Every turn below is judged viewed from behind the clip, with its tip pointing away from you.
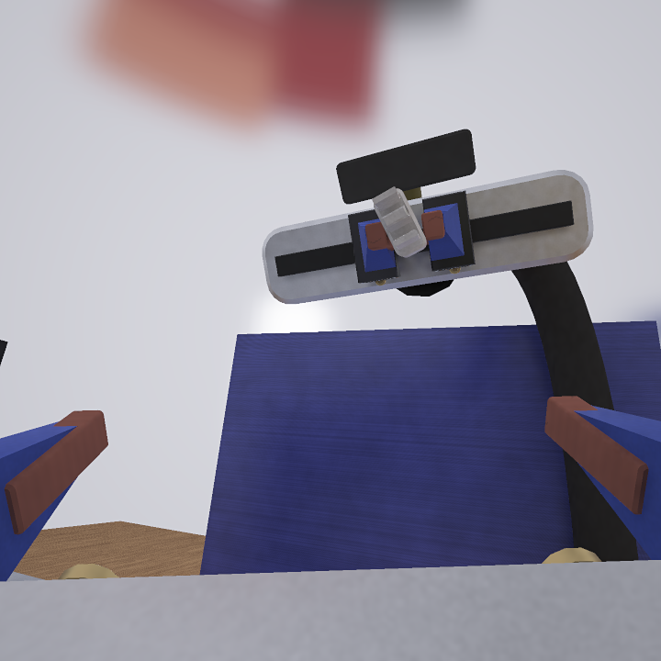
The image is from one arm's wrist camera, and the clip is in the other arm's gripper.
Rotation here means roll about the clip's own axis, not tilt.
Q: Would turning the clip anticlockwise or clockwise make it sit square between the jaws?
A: Anticlockwise
